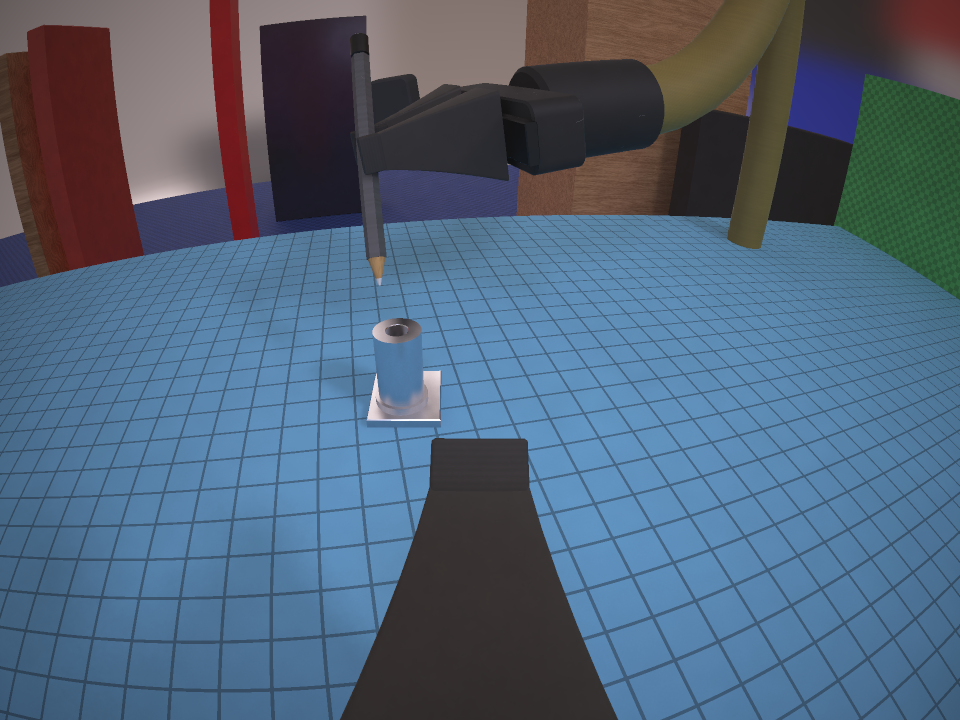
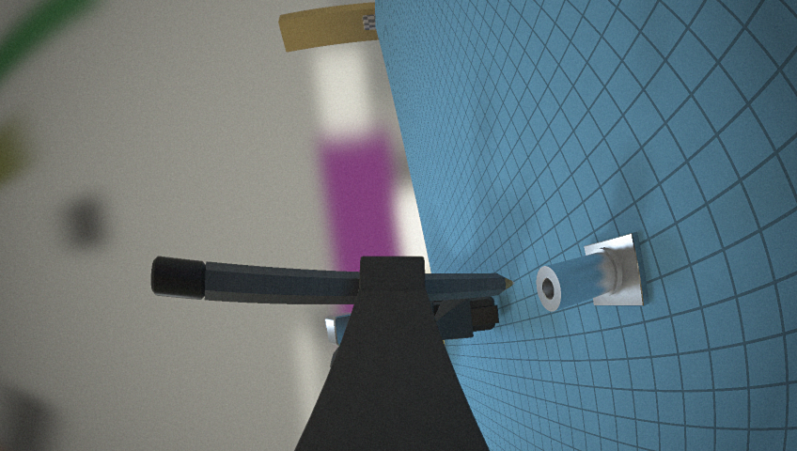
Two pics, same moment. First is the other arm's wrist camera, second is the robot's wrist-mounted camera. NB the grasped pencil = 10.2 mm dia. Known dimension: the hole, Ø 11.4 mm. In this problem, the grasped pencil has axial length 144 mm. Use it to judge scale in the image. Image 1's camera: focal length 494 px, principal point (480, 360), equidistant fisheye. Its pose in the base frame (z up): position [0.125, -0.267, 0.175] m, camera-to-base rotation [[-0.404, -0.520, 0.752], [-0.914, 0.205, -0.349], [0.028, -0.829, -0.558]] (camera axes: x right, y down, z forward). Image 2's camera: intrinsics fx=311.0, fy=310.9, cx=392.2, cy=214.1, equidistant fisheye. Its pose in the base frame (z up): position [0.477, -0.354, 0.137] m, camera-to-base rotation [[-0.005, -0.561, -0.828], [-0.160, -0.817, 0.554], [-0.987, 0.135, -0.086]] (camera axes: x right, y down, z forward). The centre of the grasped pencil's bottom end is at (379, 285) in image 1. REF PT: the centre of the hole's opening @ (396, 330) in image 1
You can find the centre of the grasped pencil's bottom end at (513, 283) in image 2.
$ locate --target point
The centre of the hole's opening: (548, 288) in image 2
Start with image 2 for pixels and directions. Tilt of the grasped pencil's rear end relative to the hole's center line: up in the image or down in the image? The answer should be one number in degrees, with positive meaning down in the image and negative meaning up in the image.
-4
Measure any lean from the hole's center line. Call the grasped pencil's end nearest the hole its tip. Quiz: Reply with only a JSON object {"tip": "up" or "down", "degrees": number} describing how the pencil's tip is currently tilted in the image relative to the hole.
{"tip": "down", "degrees": 4}
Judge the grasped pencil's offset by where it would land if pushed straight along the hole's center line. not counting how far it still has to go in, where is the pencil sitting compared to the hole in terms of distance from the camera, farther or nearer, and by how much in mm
nearer, 6.3 mm
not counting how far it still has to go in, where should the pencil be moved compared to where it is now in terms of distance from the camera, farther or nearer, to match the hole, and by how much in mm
farther, 6.3 mm
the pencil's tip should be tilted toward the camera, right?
yes
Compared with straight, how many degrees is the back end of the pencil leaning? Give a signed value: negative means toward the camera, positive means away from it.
-32°
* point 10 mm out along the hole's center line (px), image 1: (395, 312)
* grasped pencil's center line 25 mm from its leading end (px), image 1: (374, 235)
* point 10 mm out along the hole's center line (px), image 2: (532, 293)
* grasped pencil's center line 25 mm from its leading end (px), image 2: (481, 285)
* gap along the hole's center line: 22.1 mm
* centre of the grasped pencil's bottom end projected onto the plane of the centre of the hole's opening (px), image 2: (551, 273)
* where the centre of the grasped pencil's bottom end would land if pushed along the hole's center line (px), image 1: (382, 324)
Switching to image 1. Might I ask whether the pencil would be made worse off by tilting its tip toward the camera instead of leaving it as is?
Yes
